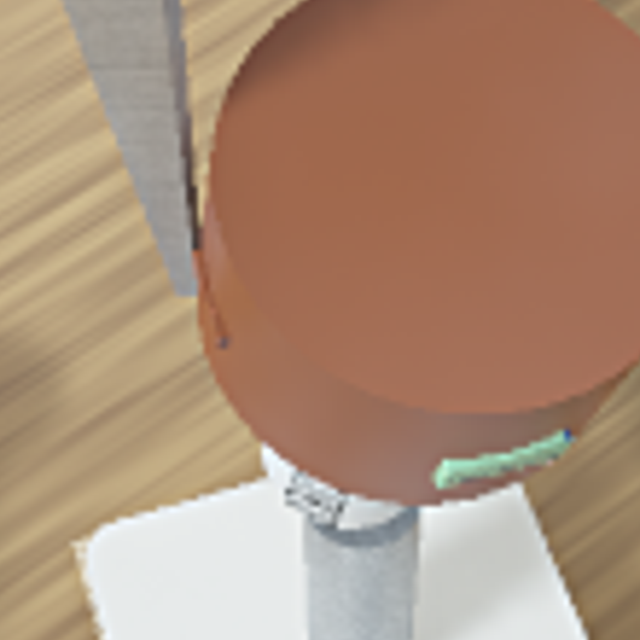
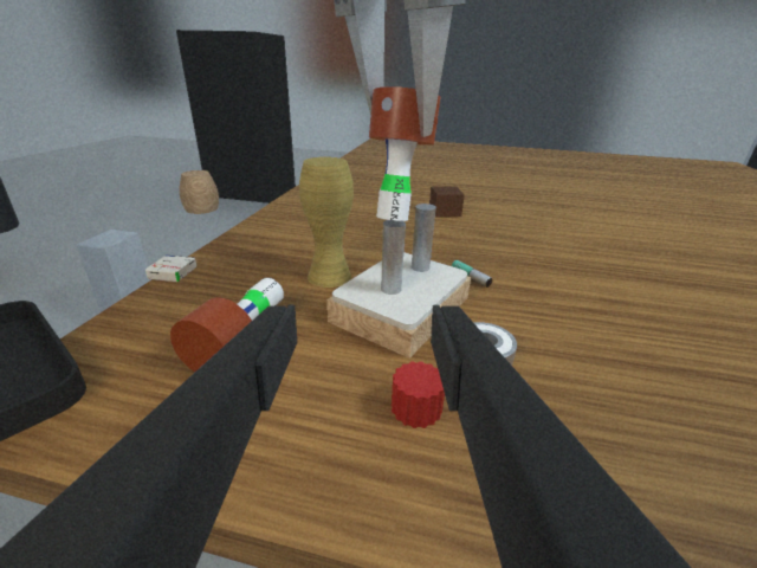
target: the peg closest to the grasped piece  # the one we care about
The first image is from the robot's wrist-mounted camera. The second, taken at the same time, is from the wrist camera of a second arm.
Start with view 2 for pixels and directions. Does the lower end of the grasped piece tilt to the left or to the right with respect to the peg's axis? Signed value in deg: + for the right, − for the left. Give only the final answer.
-4
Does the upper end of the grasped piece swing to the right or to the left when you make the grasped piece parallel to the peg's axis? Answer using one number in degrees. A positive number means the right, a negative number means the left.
-4
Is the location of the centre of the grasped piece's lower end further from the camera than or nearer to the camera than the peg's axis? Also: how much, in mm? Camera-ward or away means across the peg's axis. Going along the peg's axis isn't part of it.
nearer, 4.2 mm
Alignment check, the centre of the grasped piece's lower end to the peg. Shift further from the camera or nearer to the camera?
further
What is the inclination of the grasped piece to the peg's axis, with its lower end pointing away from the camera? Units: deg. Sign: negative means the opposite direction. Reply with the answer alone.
-13
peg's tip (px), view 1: (362,493)
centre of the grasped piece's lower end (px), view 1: (346,447)
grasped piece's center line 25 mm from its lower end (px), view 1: (373,384)
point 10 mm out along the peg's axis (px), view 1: (363,457)
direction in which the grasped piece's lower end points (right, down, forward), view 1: [-0.03, 0.32, 0.95]
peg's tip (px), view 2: (394,223)
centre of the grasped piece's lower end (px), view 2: (392,218)
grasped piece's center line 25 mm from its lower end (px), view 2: (396,181)
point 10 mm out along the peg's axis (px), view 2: (395,209)
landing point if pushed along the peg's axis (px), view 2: (391,225)
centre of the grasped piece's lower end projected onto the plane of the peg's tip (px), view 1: (346,466)
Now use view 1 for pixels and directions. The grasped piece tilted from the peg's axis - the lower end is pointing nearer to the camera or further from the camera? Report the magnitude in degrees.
further, 11°
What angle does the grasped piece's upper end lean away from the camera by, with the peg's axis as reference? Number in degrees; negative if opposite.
-11
